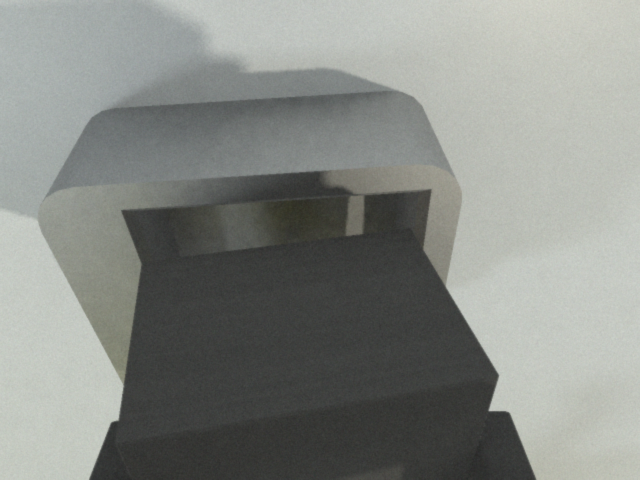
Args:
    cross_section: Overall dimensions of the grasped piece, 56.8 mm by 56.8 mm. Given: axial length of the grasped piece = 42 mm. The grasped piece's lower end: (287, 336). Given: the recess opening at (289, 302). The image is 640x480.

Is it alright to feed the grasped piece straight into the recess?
Not yet. Tilt the grasped piece's tail end 7° left and 6° away from the camera, pivoting on its leading end. Move the grasped piece 5 mm towards the camera. Then guide it straight in.
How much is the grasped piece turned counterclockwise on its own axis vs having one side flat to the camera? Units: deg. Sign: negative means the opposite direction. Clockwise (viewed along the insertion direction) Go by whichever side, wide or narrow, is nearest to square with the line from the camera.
-5
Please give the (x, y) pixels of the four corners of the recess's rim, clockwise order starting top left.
(133, 216), (421, 197), (400, 363), (192, 378)
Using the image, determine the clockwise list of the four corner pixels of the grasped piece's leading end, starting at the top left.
(141, 260), (409, 226), (391, 390), (188, 426)
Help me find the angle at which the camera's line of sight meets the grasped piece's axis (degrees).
47°
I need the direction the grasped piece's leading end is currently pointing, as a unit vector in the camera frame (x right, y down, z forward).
[-0.19, -0.57, 0.80]
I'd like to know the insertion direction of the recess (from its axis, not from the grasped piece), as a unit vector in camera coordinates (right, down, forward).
[-0.06, -0.66, 0.75]
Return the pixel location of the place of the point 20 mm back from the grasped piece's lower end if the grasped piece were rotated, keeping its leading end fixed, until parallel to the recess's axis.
(289, 412)
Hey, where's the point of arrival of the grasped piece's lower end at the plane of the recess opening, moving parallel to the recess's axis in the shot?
(287, 315)
